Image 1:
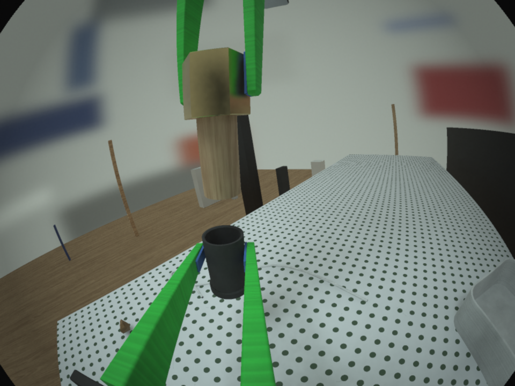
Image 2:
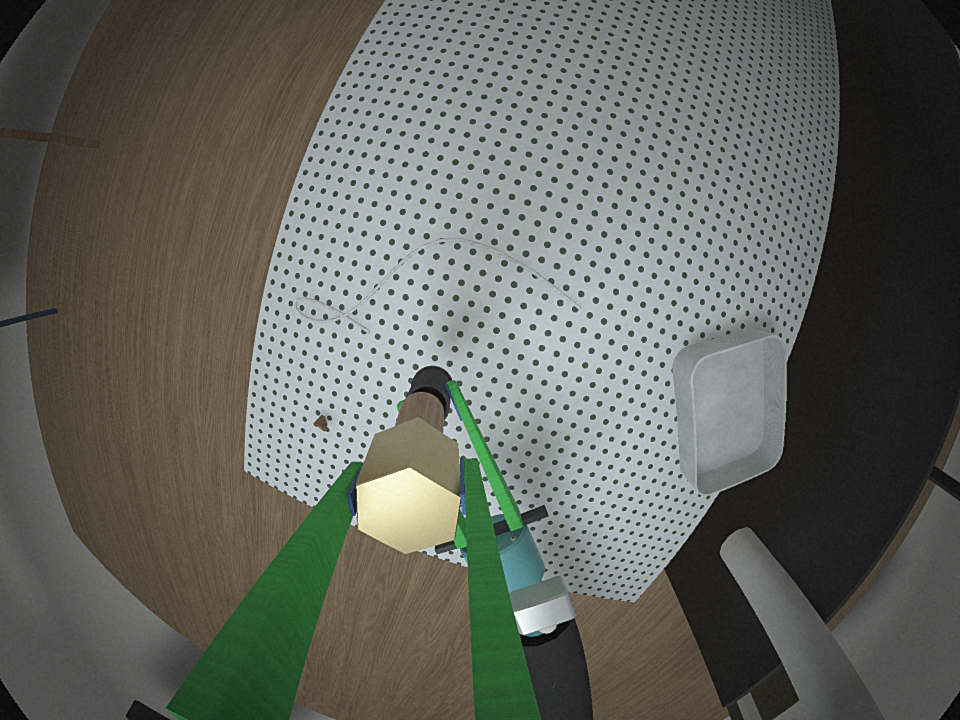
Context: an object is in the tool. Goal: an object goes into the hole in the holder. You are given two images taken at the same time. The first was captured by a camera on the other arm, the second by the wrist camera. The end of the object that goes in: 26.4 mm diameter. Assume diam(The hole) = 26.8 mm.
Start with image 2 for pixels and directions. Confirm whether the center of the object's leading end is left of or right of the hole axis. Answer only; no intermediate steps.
left
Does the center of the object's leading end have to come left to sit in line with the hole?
no
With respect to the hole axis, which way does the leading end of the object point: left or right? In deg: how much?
left, 3°
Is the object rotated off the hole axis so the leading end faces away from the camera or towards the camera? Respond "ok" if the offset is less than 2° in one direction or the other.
towards
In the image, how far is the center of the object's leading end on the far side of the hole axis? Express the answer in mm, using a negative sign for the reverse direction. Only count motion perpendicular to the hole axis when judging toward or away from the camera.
-5.9
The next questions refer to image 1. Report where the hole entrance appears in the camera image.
[222, 234]
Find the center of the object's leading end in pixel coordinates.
[222, 192]
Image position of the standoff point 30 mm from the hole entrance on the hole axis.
[218, 195]
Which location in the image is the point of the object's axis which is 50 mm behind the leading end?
[216, 120]
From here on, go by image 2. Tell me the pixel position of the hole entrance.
[426, 406]
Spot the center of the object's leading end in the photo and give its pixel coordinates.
[421, 412]
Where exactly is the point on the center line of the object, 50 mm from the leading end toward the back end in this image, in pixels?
[415, 456]
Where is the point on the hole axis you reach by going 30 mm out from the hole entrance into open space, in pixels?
[422, 421]
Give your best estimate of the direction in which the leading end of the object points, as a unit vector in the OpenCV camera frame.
[-0.09, -0.30, 0.95]
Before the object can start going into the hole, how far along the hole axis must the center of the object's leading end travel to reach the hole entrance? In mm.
30.8 mm
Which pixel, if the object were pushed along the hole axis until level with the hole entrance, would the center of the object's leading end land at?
[426, 397]
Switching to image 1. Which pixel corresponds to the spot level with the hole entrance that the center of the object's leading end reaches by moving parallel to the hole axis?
[226, 230]
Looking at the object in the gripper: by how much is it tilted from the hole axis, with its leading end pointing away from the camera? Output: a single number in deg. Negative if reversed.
5
